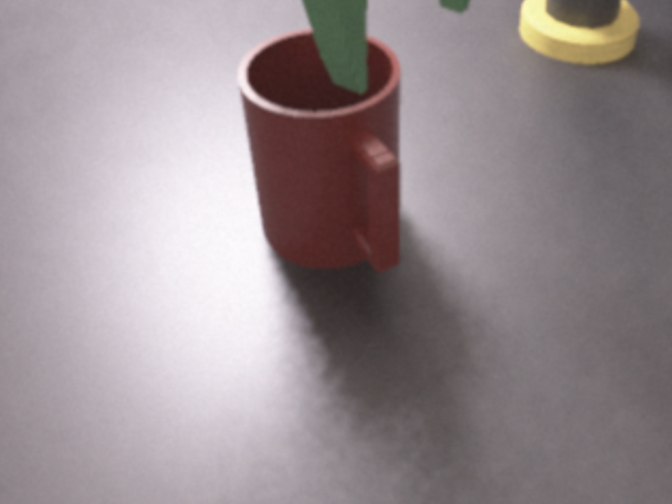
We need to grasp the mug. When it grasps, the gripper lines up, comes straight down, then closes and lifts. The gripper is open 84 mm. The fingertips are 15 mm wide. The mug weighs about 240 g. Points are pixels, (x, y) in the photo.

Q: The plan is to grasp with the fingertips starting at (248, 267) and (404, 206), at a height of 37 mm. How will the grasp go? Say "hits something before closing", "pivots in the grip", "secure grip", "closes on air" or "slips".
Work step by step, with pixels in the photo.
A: Way in: clear.
The fingers overlap it by 51 mm from their tips.
Width at the pads: 15 mm
Once gripped, the pads press on it head-on.
Weight: about 240 g
Center of mass: (331, 165), 41 mm horizontally from the middle of where it's gripped
The pads can hold that.
Answer: secure grip
